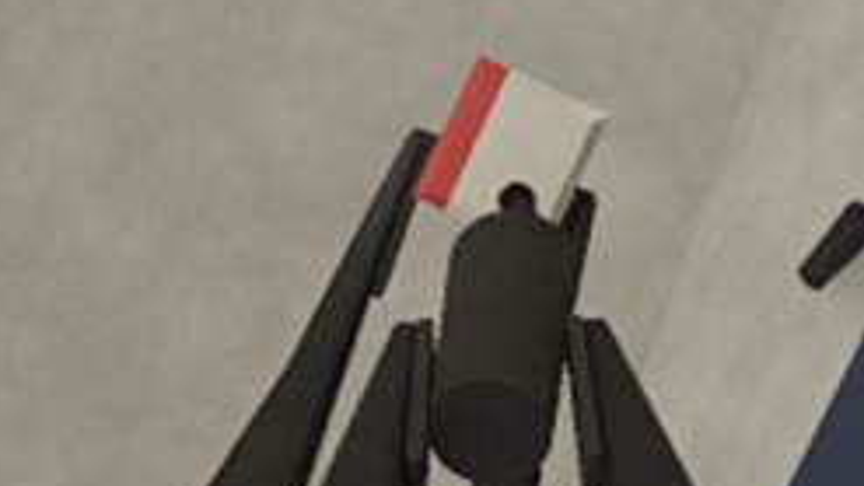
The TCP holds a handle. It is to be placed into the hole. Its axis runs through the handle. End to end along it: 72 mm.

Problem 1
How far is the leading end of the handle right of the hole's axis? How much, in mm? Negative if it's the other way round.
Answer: 1
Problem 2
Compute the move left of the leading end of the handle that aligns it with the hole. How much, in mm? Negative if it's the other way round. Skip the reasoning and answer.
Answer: 1
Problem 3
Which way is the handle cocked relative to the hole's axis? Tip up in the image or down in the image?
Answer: Up
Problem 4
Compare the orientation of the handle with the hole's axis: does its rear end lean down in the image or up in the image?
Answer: Down
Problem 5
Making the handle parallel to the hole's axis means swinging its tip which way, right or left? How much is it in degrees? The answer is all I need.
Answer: 4° left
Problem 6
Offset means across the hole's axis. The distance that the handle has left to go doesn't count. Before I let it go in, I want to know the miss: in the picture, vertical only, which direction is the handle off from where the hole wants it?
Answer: Down
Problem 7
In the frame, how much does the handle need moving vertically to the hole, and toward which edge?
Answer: 2 mm, toward the top edge
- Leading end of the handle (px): (522, 213)
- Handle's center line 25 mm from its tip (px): (513, 273)
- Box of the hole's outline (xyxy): [497, 181, 536, 221]
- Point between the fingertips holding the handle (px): (500, 339)
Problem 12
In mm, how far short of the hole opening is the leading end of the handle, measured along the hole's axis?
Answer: Unclear when looking along the axis: about 0 to 18 mm. A side view would settle it.
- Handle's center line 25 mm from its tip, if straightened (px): (523, 223)
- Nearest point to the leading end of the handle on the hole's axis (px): (517, 204)
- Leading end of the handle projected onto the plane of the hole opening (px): (521, 209)
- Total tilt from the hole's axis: 20°
